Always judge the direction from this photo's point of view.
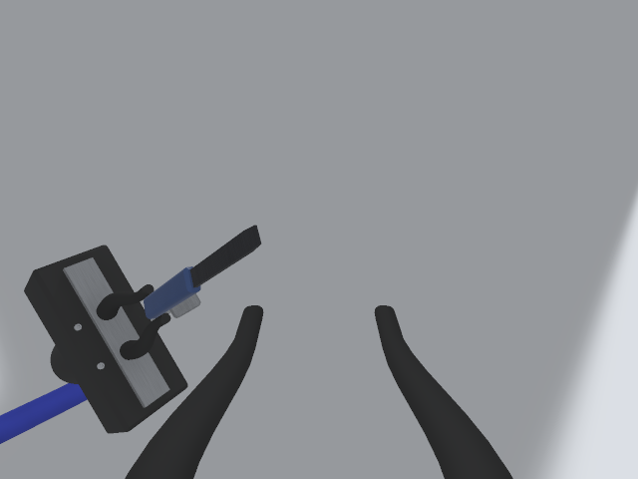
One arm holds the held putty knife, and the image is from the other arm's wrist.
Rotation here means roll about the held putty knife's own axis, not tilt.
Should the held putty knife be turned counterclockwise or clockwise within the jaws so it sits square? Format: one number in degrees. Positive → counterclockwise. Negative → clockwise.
20
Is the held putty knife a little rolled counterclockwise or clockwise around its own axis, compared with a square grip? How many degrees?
Clockwise, 20°
